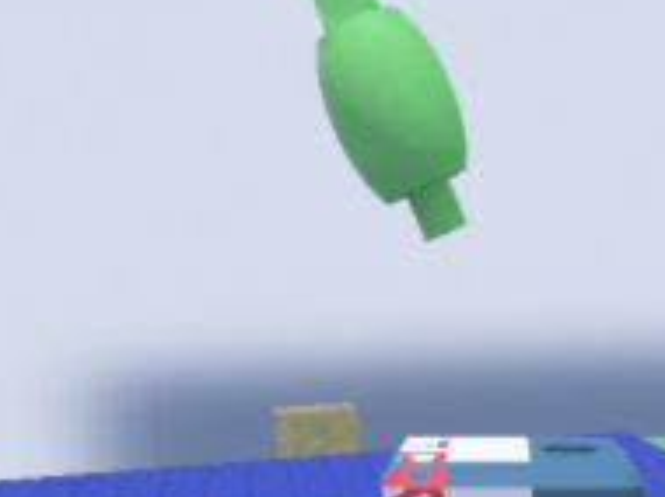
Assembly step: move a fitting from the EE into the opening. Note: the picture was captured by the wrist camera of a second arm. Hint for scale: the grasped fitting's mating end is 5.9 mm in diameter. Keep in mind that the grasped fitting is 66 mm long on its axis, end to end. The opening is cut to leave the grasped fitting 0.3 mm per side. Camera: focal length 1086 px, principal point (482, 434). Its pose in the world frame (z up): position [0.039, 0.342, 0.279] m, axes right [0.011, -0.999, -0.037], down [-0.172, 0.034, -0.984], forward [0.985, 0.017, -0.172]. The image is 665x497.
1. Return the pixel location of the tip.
(447, 233)

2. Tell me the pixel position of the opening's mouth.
(569, 448)

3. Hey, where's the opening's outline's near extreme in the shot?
(571, 453)

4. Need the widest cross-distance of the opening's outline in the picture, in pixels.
56 px

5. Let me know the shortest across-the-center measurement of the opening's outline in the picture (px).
10 px

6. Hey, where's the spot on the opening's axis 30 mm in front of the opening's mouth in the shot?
(572, 180)

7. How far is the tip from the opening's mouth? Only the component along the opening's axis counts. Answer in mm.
24.5 mm

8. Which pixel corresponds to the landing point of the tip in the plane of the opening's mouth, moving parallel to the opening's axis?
(448, 423)

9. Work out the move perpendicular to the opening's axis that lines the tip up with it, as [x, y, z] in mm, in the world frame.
[-17.8, -14.6, -0.5]

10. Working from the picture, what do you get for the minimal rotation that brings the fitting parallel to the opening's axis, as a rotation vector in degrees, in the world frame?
[23, 1, 0]

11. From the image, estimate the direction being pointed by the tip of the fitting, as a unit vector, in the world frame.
[0.02, -0.36, -0.93]

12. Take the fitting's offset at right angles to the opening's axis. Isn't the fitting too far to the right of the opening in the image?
No

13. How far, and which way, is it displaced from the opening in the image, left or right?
14.8 mm left

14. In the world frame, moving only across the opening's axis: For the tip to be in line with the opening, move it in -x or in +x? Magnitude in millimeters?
-x, 17.8 mm

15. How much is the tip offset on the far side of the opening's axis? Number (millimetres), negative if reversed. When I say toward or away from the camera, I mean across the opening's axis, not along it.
+17.6
